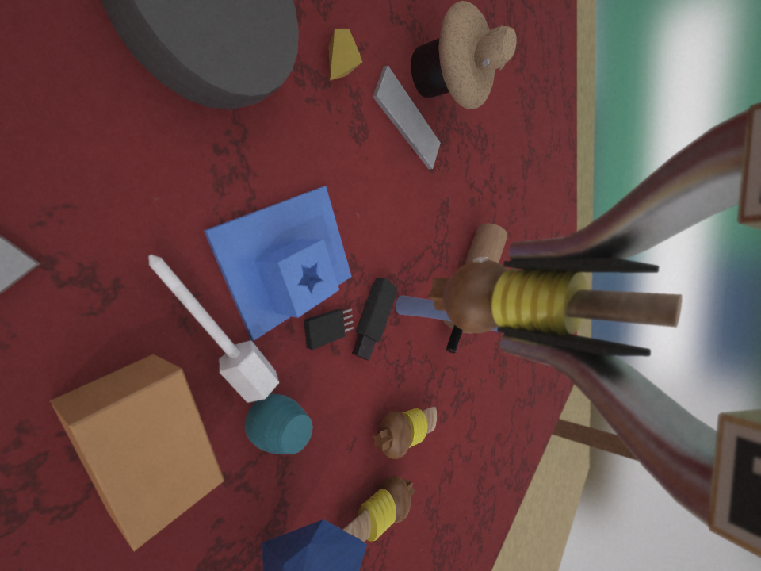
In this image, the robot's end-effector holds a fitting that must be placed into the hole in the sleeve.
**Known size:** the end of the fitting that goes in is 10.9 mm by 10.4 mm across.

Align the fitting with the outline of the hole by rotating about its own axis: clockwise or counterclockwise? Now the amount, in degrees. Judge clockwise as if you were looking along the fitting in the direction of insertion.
14° counterclockwise

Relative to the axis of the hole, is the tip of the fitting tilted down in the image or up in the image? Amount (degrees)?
1° down

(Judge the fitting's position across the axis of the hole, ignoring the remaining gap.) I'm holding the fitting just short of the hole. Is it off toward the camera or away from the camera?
It's off away from the camera.

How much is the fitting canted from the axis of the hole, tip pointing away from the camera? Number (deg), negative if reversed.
3

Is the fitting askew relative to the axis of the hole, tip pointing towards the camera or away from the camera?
away
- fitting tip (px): (436, 292)
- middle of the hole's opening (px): (311, 277)
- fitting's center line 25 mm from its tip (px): (510, 297)
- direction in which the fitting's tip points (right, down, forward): [-0.74, -0.05, 0.67]
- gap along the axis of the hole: 62 mm
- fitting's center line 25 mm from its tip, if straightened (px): (511, 300)
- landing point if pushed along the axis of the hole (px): (313, 280)
